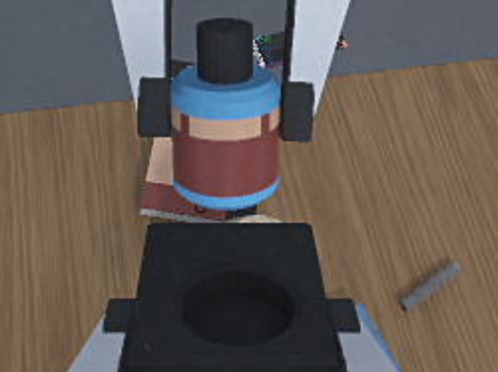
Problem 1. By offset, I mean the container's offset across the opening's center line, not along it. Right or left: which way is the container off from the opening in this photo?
It's off to the left.
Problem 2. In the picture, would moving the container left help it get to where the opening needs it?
No
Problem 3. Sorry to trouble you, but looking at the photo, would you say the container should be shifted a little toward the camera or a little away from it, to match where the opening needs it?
toward
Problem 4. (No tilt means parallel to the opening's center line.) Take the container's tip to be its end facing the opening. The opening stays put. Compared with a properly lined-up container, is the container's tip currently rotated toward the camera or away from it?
The tip is rotated 3° toward the camera.
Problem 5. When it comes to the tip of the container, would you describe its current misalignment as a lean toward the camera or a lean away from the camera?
Toward
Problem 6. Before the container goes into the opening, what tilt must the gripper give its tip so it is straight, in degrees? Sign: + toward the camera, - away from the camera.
-3°
